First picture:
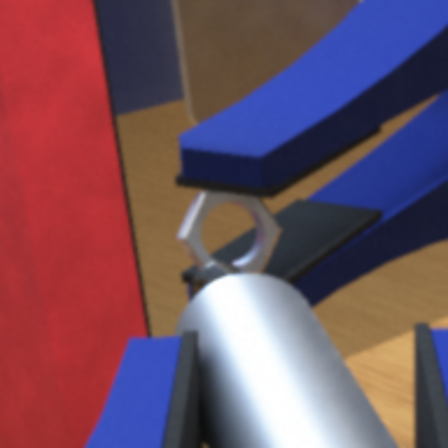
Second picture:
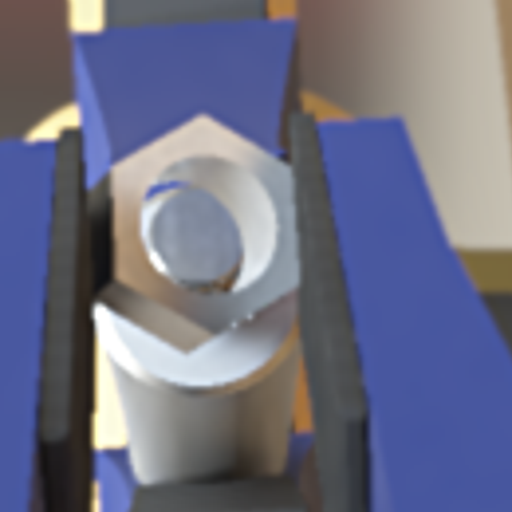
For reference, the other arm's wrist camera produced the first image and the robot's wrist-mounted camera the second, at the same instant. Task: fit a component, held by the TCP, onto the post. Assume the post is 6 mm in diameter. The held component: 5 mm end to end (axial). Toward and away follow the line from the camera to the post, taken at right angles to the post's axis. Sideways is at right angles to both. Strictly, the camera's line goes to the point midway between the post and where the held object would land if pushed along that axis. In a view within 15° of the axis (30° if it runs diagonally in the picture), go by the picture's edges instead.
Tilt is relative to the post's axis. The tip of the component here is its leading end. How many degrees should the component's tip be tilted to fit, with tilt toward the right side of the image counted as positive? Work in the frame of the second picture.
18°
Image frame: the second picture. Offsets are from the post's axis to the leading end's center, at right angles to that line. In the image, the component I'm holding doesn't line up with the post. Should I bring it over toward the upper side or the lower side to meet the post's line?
upper
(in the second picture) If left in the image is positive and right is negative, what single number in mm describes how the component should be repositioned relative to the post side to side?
-0.8 mm
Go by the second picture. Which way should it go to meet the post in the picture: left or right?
Right
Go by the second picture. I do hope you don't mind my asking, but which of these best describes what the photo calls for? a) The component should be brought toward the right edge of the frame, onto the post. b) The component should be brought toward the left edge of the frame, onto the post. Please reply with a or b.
a
